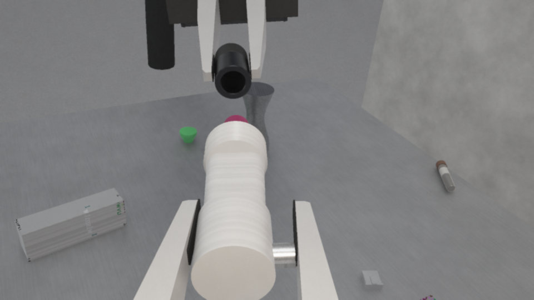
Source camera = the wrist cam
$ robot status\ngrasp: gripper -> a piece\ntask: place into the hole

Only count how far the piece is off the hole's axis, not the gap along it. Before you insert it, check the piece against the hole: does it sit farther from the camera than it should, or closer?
Farther
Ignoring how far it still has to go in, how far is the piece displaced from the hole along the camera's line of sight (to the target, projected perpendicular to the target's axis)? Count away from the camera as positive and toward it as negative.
+1 mm
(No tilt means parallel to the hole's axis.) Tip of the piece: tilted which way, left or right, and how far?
3° to the right
